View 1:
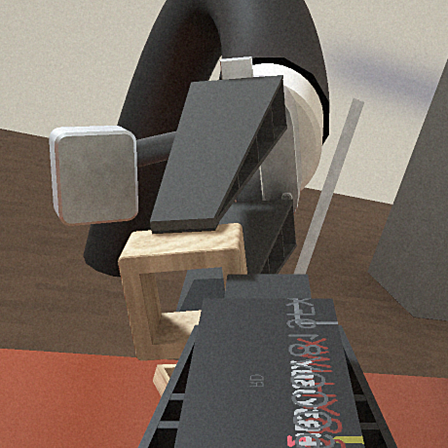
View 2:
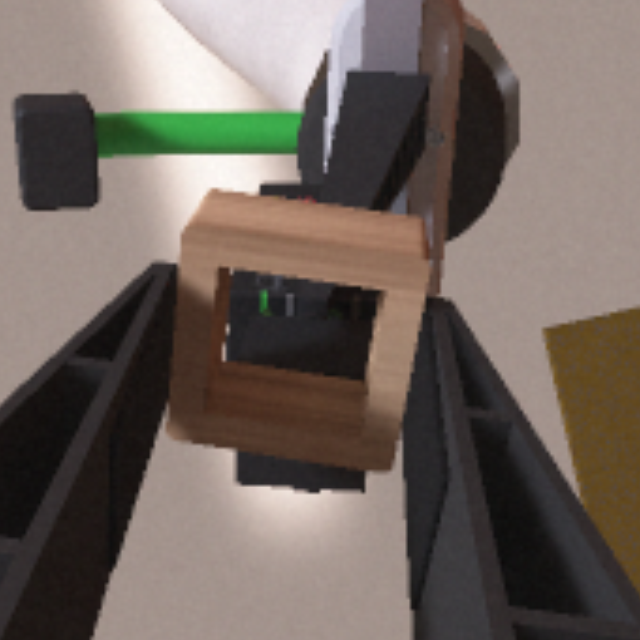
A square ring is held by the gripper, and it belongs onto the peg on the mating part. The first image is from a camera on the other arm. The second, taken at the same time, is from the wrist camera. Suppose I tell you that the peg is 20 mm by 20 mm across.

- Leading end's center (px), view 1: [186, 307]
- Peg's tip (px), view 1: [267, 310]
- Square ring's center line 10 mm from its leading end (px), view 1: [190, 288]
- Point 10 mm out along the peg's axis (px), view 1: [267, 292]
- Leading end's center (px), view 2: [302, 305]
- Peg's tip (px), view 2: [301, 431]
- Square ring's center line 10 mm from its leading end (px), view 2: [295, 334]
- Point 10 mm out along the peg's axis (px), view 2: [298, 466]
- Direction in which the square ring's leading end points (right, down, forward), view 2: [0.12, -0.41, 0.90]
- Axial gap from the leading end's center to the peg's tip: 0.7 mm
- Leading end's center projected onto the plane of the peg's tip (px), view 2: [302, 303]
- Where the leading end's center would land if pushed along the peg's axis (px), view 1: [185, 308]
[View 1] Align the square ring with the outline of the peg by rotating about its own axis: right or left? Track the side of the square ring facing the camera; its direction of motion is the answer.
Right
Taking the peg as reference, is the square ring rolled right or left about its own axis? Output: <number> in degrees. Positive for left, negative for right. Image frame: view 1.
5
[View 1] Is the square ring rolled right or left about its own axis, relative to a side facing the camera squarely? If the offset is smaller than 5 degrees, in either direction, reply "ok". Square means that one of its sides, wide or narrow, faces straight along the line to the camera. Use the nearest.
Left
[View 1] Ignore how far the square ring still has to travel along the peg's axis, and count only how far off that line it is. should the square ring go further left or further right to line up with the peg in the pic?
further right
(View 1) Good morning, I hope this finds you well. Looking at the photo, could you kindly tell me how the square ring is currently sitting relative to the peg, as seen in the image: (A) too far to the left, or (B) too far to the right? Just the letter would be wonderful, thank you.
A
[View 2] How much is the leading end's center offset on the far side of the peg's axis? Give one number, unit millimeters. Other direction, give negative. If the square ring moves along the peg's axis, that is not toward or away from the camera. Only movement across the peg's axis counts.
-20.6
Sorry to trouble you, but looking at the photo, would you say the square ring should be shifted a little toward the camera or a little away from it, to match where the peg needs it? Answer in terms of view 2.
away
